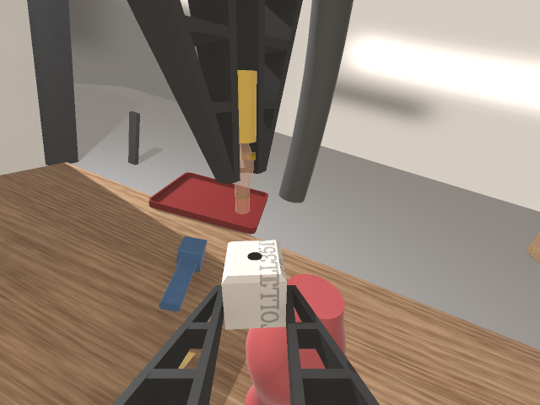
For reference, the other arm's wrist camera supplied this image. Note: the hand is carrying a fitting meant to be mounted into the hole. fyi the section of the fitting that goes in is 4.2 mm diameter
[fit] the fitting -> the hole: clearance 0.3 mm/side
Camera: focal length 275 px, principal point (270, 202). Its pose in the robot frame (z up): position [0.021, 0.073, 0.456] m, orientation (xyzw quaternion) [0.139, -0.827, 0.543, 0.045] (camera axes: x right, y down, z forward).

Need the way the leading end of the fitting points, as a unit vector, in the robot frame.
[-0.20, -0.01, -0.98]

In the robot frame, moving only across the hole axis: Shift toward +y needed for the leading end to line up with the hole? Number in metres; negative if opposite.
-0.0059

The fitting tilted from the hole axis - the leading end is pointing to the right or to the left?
left

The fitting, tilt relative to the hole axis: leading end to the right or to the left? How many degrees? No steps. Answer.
left, 2 degrees

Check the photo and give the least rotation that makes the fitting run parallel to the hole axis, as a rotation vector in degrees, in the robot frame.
[1, 2, 0]

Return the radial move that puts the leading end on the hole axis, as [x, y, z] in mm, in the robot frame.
[-1.9, -5.9, 0.4]

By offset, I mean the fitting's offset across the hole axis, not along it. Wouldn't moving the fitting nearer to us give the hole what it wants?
No

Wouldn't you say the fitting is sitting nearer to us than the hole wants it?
Yes

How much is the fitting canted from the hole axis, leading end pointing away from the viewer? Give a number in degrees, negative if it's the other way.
1

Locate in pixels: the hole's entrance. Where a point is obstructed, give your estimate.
(254, 256)

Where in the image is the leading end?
(242, 211)

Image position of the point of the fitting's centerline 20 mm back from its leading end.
(241, 144)

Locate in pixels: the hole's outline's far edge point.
(254, 252)

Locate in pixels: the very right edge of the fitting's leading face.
(249, 211)

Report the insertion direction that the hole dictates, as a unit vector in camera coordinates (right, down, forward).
[0.00, 0.93, 0.38]

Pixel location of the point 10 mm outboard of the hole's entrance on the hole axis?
(254, 230)

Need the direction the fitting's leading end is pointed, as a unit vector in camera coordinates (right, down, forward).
[-0.03, 0.92, 0.40]

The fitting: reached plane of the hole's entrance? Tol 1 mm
no

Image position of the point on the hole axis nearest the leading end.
(253, 204)

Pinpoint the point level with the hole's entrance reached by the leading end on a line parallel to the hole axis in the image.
(245, 265)
